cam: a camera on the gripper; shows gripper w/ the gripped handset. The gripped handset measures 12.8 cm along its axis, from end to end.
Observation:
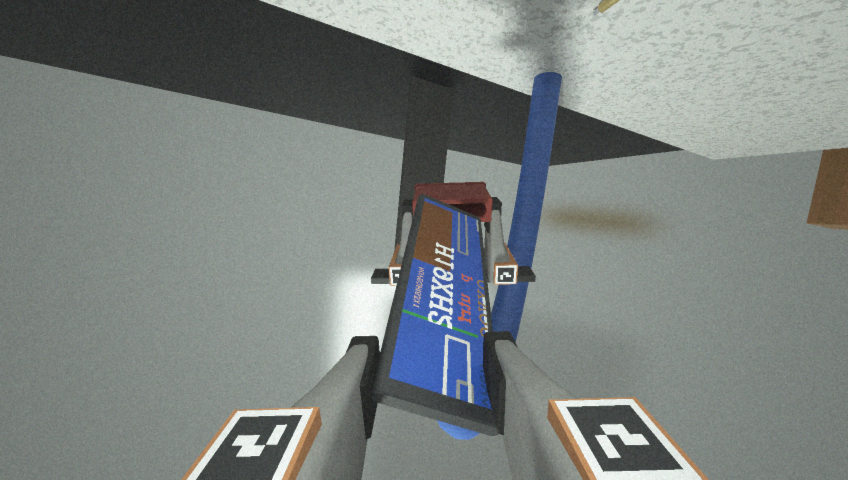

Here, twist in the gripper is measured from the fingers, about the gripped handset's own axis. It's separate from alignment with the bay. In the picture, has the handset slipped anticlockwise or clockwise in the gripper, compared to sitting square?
clockwise

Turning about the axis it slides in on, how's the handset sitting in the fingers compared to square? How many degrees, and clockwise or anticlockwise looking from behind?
25 degrees clockwise

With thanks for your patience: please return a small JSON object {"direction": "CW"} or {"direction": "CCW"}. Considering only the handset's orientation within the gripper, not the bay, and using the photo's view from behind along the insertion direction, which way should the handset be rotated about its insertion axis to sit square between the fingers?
{"direction": "CCW"}

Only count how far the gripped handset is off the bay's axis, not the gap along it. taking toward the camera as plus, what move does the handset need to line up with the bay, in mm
-4.1 mm

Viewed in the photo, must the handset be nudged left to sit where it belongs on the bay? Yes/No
No

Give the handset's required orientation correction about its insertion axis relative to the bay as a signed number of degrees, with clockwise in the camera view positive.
-26°

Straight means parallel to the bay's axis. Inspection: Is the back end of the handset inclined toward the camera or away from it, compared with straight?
The back end is inclined 11° away from the camera.

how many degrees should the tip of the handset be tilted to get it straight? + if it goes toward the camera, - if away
-11°

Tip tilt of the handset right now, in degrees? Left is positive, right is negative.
-5°

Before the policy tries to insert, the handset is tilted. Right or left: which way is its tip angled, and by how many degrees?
Right, 5 degrees
